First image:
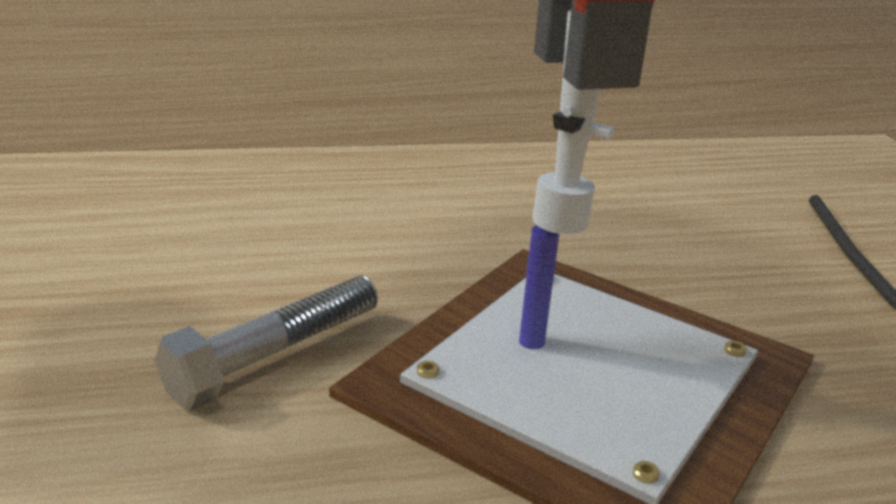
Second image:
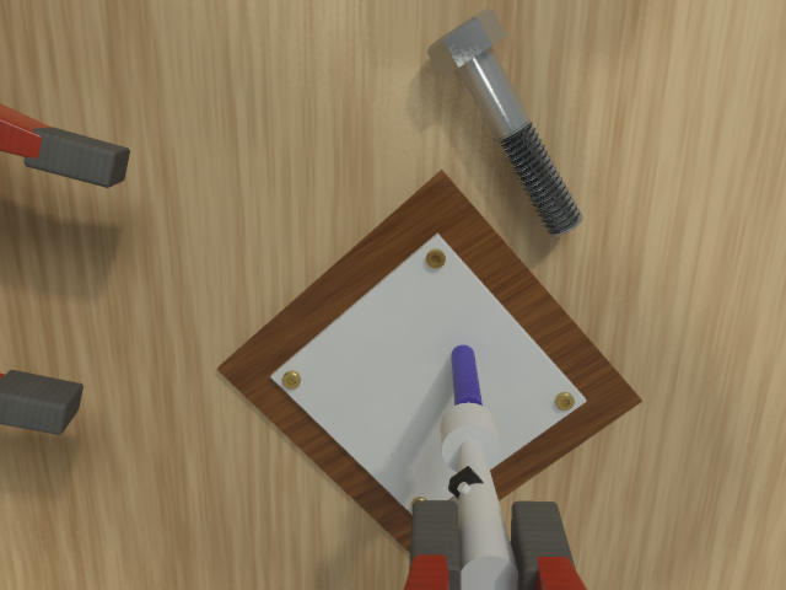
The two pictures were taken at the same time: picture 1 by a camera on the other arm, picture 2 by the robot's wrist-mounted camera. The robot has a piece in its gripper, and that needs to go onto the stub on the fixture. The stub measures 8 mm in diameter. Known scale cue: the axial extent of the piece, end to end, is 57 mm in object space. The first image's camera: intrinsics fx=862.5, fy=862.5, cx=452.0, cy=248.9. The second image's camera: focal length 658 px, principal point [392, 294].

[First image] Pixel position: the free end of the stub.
[545, 230]
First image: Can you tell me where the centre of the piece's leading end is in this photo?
[560, 222]
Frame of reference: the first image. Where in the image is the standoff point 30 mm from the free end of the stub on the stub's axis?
[558, 129]
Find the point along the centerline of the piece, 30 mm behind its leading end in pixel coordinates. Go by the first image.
[576, 119]
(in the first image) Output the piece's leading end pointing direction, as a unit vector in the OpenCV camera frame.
[-0.08, 0.89, 0.45]
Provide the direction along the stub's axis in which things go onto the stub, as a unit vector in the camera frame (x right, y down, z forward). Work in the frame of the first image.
[-0.06, 0.88, 0.48]
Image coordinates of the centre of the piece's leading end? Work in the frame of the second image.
[467, 426]
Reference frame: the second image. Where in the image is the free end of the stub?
[469, 410]
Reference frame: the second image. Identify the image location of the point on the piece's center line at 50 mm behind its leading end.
[485, 553]
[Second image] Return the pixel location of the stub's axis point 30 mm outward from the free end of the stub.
[475, 470]
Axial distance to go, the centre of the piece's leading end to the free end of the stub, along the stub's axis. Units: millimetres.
2 mm
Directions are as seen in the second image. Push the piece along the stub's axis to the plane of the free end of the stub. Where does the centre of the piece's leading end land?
[467, 422]
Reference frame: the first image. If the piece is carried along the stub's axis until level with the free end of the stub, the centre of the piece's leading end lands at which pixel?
[559, 230]
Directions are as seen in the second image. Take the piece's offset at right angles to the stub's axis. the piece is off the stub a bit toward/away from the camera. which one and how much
away, 4 mm
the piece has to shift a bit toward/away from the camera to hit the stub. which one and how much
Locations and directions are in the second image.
toward, 4 mm
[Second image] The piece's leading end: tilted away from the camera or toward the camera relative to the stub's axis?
toward
